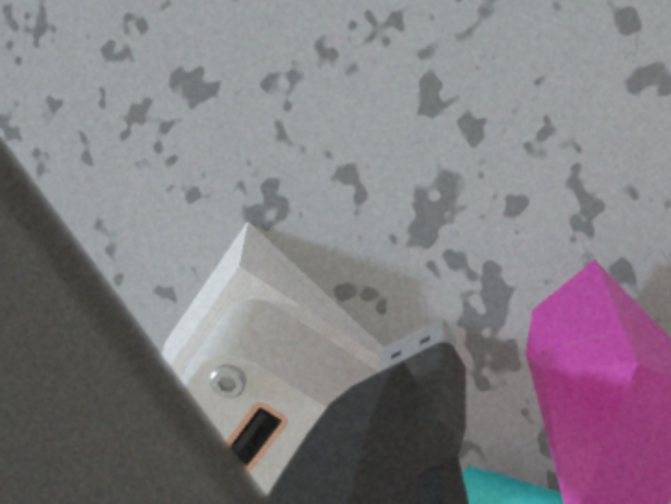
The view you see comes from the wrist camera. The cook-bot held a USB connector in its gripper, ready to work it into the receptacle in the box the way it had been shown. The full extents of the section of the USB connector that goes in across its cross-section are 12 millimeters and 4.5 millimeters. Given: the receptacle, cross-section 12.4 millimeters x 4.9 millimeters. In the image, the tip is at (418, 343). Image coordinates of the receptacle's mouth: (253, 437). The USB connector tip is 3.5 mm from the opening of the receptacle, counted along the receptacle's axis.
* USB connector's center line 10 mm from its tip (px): (416, 370)
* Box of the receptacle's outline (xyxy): [223, 406, 283, 467]
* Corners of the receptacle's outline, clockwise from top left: (259, 406), (283, 420), (246, 467), (223, 453)
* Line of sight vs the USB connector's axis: 25°
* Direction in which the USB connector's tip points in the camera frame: [0.02, -0.45, 0.89]
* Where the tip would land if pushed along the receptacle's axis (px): (419, 334)
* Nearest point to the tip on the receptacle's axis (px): (249, 447)
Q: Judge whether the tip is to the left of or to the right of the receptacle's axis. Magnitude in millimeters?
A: 23.8 mm right
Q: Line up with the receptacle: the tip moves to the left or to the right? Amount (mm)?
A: 23.8 mm left
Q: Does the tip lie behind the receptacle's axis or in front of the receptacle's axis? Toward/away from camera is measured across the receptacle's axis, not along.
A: In front
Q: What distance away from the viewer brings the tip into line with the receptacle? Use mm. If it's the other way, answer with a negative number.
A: 27.8
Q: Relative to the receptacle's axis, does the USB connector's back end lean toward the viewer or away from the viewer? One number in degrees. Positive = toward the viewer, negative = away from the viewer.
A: 1
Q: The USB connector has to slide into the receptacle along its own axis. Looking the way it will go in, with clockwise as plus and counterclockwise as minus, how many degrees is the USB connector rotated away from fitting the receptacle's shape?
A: +25°
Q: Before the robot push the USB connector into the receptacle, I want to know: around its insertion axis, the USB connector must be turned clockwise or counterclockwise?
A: Counterclockwise
